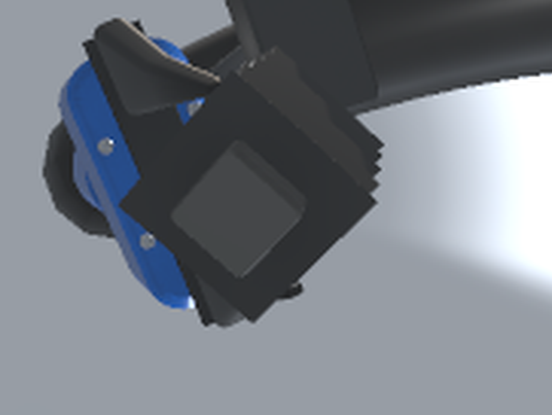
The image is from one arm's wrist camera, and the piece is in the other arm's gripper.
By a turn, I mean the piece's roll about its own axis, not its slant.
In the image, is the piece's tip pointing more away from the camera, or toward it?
toward

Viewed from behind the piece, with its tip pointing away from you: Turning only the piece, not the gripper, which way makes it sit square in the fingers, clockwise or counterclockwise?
counterclockwise
